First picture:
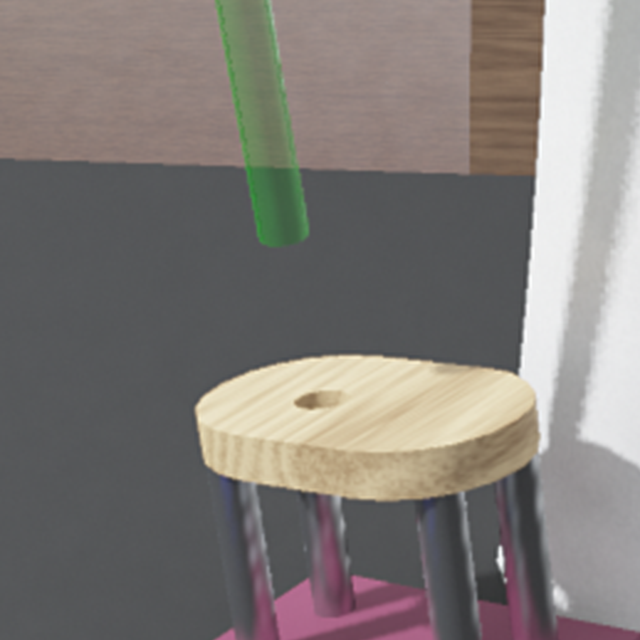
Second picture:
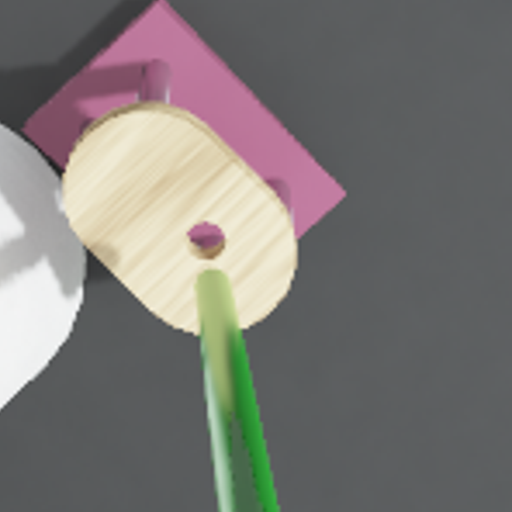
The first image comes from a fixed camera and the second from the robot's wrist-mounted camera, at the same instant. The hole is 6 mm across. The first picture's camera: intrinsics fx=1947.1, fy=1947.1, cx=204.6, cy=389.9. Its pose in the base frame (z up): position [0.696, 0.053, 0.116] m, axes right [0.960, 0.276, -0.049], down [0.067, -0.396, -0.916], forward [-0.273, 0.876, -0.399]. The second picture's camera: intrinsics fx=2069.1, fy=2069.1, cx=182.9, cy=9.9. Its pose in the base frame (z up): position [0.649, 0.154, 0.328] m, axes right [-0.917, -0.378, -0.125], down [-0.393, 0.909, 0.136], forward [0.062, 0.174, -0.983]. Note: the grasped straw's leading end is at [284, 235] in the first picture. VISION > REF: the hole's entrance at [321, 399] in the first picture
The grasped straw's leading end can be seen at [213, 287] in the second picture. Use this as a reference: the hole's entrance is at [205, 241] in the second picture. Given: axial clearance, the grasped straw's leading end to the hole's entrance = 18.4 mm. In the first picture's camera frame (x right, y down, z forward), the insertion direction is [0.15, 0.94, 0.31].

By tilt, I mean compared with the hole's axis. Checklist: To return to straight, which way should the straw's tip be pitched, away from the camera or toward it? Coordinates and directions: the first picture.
The tip should be pitched 10° toward the camera.
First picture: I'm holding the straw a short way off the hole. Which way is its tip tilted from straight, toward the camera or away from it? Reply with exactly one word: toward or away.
away
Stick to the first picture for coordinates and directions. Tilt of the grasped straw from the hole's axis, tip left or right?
right
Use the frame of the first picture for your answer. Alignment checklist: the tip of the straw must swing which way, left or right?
left
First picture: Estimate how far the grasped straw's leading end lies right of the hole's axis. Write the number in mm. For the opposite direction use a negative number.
-1.4
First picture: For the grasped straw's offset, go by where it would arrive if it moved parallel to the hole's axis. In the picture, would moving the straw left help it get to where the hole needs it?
No
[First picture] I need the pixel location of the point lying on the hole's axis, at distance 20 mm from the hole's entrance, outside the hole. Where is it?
[295, 218]
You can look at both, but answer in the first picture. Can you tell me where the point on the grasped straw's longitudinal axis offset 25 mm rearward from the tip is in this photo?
[243, 5]
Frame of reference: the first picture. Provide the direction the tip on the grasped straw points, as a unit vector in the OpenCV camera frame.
[0.18, 0.86, 0.48]
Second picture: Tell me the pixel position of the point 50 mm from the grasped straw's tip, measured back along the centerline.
[226, 370]
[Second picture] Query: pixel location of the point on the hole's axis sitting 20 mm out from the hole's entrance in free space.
[202, 290]
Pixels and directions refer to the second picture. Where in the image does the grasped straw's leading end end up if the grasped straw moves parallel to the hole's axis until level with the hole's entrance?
[214, 241]
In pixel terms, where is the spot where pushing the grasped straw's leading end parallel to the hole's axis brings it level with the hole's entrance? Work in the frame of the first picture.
[308, 401]
